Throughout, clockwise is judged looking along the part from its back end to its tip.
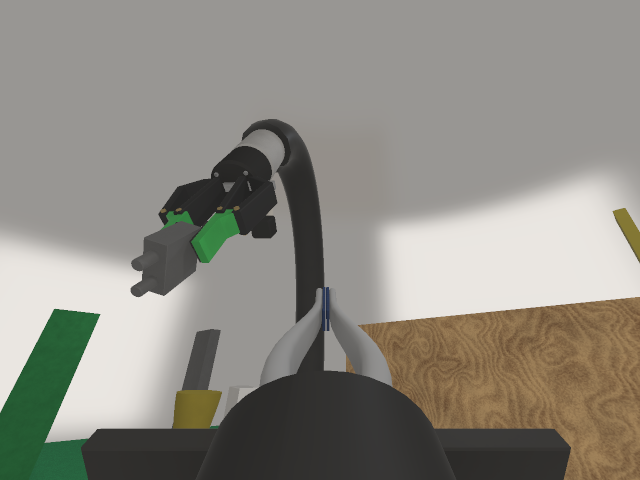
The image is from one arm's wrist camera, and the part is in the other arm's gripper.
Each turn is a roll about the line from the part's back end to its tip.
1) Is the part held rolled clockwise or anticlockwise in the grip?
Anticlockwise

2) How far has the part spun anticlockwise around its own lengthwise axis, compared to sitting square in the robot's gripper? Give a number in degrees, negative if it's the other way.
+19.8
